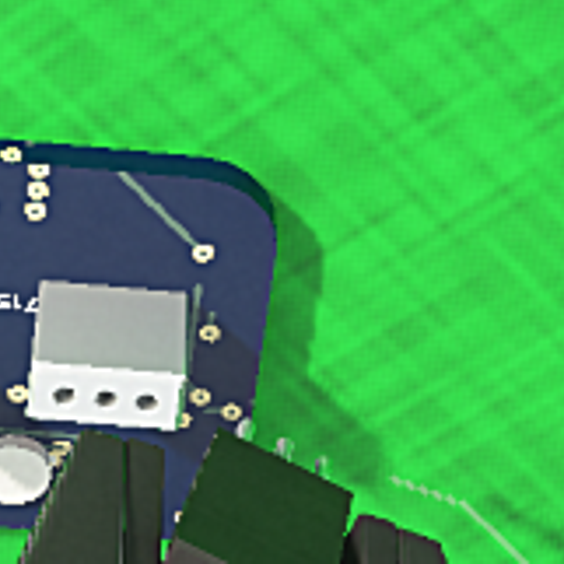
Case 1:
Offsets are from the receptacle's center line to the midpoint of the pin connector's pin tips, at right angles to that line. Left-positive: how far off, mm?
-10.9 mm
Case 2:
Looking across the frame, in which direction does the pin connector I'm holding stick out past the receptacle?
To the right.
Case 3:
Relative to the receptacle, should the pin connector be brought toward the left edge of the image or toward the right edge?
It should be brought toward the left edge.
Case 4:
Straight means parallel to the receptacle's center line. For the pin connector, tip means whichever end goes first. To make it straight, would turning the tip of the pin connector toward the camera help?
Yes
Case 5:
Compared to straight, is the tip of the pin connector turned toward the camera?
No
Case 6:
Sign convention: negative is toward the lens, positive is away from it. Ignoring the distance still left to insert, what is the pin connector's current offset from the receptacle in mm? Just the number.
0.7
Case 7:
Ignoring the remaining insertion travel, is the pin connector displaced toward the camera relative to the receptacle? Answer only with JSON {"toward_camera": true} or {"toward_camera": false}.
{"toward_camera": false}
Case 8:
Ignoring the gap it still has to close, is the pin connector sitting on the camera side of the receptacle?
No
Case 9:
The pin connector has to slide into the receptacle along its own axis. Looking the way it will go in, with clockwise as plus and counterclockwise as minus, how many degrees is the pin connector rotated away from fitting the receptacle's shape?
+17°
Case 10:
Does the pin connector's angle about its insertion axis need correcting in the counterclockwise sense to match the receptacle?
Yes.
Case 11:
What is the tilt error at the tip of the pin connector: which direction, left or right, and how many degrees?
Right, 7°
